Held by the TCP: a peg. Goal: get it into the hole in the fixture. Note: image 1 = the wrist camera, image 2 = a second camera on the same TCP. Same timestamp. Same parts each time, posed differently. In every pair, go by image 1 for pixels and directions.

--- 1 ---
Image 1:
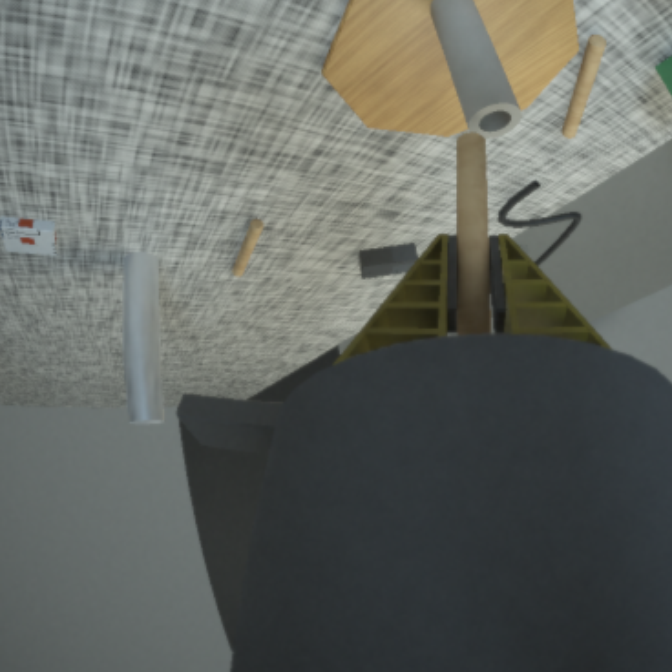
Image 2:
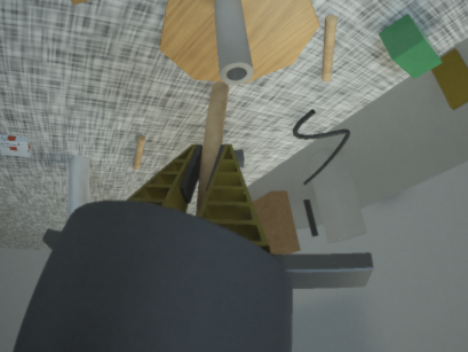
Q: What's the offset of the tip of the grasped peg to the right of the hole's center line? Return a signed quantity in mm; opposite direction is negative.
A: -8.5

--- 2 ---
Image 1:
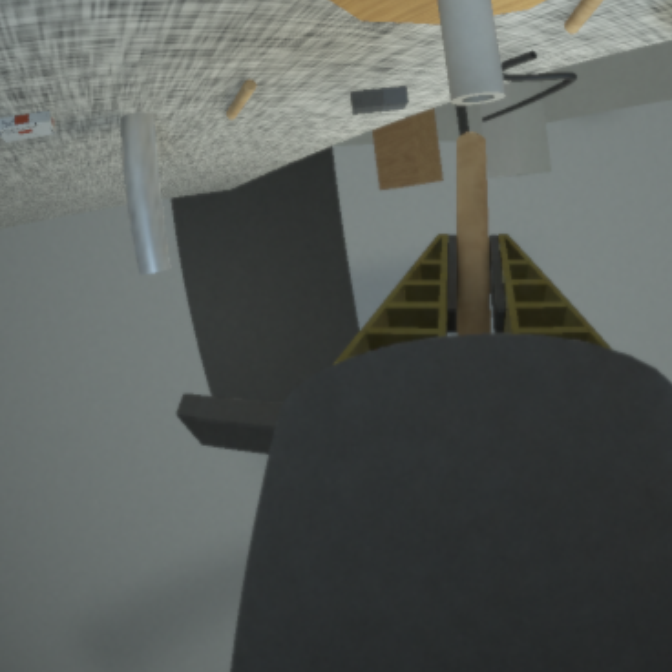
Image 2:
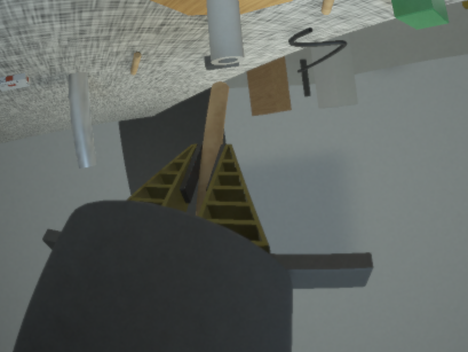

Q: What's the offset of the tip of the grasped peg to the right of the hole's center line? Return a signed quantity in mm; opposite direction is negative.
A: -3.7

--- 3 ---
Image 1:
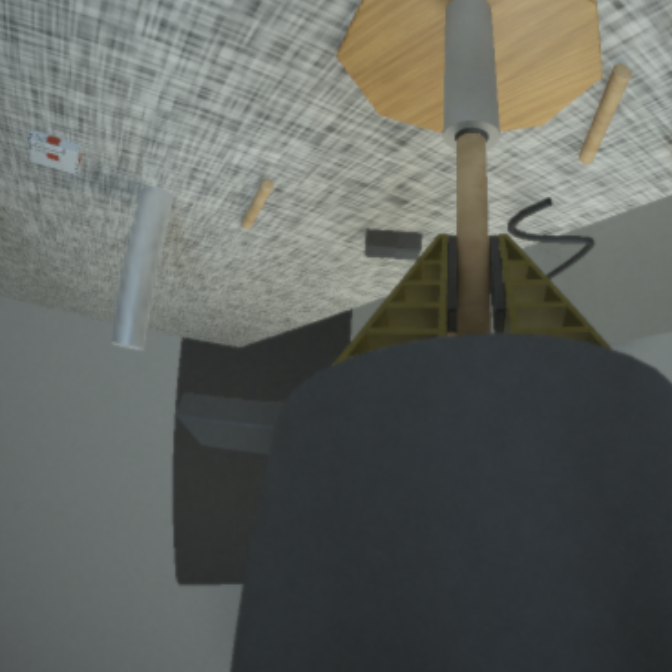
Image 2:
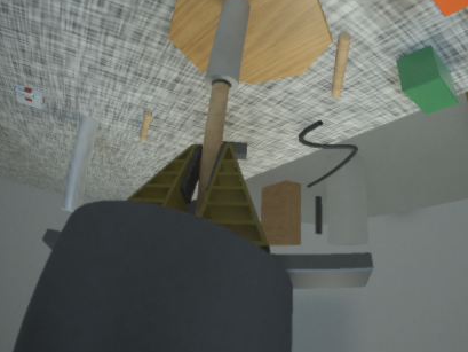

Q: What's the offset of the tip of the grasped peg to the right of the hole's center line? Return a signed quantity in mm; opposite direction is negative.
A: -0.1

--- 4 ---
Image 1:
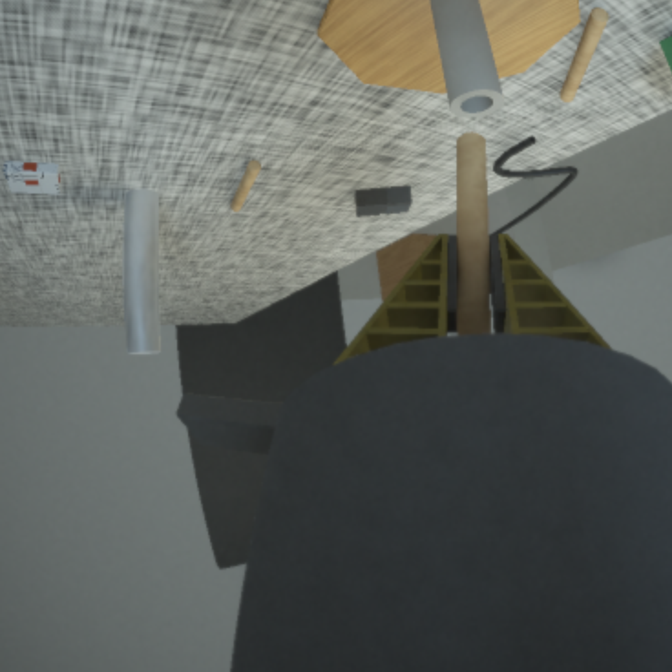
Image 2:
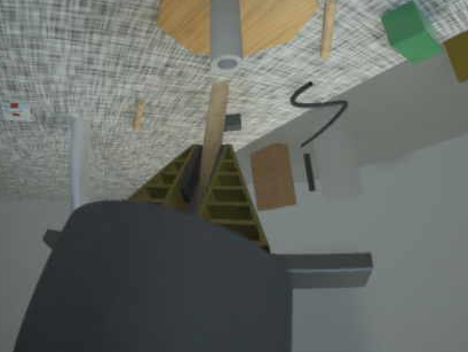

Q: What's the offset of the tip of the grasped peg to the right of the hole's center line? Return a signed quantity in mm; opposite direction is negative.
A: -3.8

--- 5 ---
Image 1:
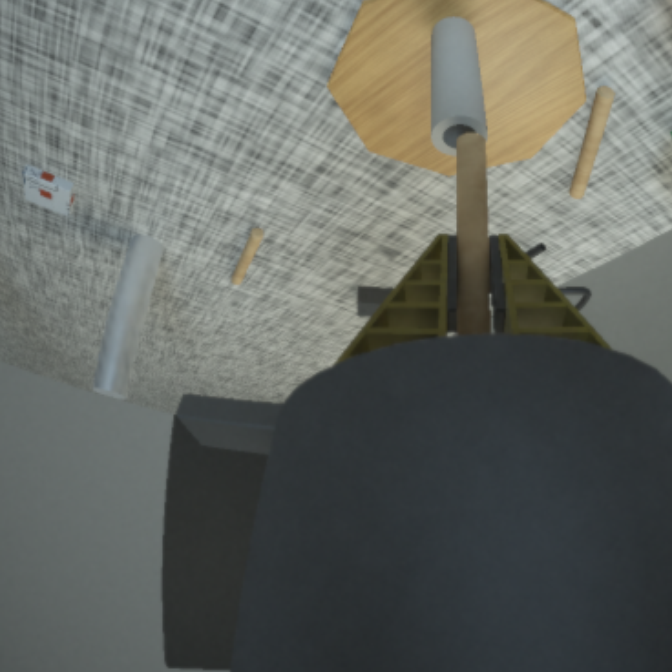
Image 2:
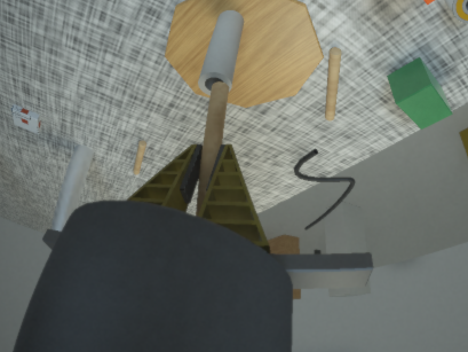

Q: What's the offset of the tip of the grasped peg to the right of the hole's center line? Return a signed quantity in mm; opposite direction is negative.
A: 3.4
